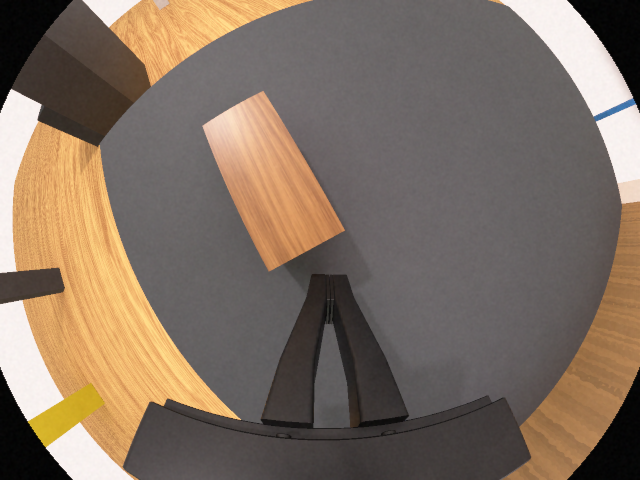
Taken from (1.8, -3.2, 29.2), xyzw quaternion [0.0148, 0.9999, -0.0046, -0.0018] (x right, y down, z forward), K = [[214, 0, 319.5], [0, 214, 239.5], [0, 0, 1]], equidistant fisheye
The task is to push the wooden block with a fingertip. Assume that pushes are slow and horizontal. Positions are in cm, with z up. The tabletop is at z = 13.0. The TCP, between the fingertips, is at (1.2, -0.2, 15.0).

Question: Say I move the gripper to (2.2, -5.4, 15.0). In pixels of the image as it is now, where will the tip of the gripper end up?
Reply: (311, 209)

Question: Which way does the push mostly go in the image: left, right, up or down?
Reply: up

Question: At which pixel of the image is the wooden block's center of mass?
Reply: (270, 179)

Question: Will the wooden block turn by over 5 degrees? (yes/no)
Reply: yes

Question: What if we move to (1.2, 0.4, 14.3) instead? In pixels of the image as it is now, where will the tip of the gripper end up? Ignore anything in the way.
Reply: (328, 292)

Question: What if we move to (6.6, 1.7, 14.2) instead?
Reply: (256, 310)

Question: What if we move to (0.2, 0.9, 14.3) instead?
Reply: (343, 299)

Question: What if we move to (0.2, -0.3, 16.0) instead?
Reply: (345, 287)

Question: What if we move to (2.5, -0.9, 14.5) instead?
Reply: (310, 275)
